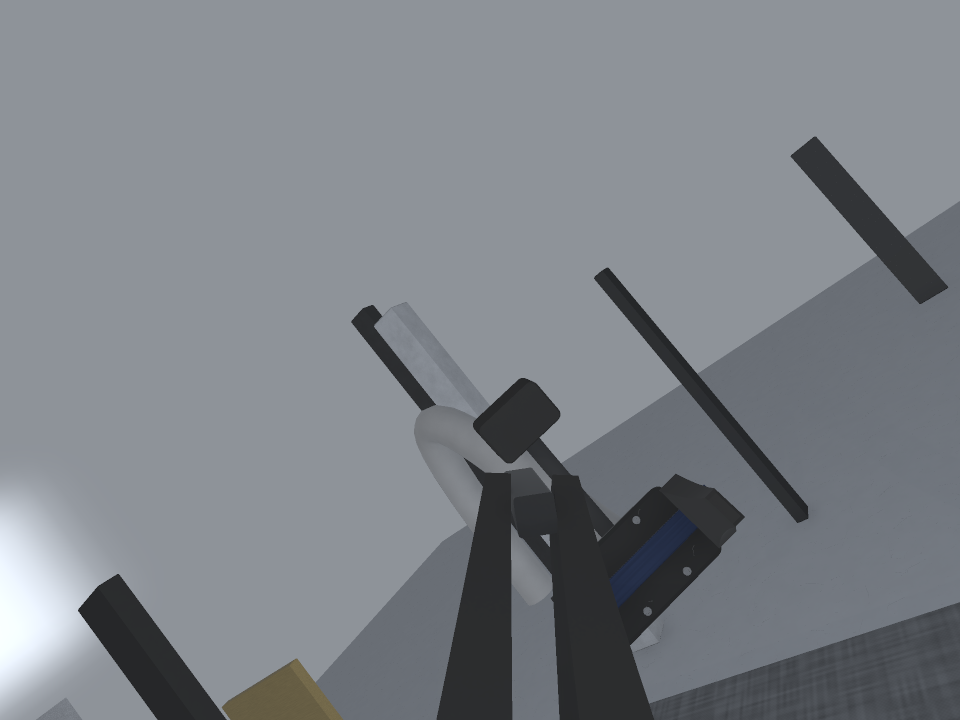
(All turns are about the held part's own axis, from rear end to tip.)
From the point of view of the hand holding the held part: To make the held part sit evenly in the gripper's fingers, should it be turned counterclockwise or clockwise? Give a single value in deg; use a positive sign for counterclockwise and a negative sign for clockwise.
-10
